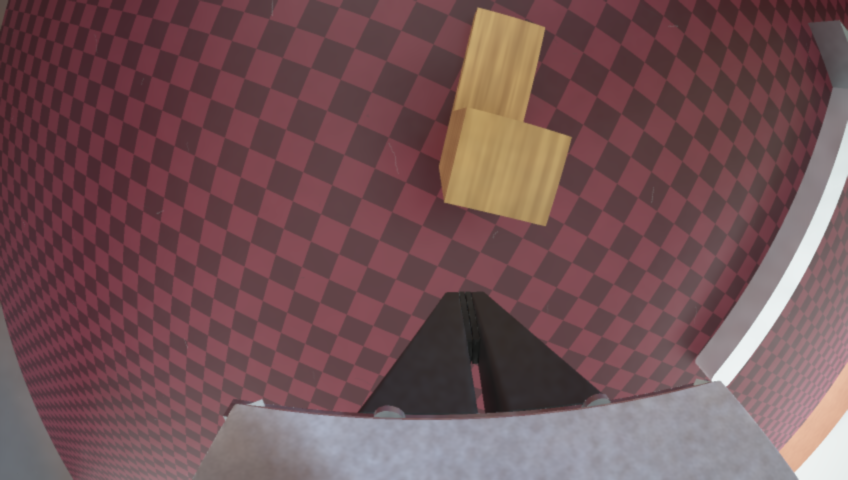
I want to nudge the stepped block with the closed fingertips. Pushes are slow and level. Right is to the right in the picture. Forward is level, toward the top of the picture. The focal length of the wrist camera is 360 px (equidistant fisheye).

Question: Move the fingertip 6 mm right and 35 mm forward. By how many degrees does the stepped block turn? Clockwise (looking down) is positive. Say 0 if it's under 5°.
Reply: 0

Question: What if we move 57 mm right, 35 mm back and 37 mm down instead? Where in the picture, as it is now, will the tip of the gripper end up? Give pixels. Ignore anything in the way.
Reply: [571, 325]

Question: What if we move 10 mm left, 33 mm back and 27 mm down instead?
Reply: [432, 337]
